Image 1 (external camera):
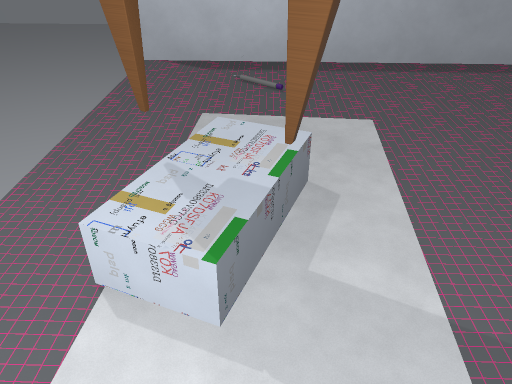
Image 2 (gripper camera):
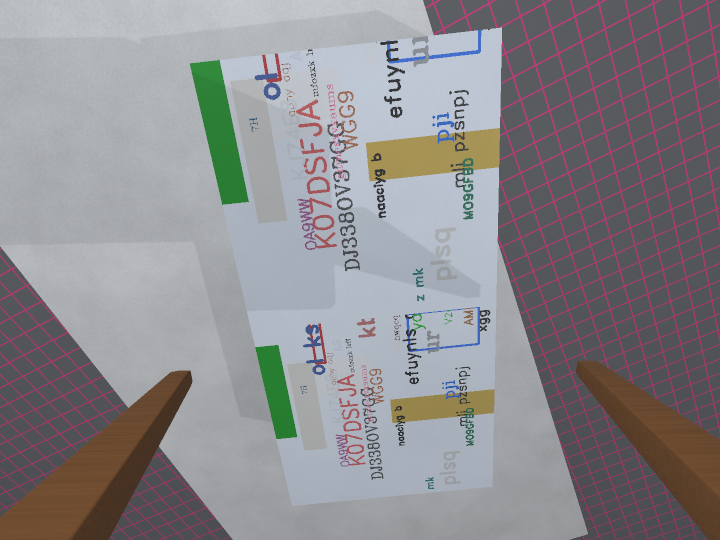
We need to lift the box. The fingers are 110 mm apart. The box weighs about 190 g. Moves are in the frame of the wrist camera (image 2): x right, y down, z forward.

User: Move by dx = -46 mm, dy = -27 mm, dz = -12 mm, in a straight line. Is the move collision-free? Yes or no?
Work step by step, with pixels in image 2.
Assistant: Path of the gripper's tip: [385, 371] to [210, 276]
Height above the table: 82 mm to 82 mm
Nothing is in the way.
Answer: Yes

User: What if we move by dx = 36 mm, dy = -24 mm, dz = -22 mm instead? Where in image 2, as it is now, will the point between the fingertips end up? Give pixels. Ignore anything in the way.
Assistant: [546, 292]

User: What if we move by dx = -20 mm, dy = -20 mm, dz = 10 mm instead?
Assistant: [317, 300]
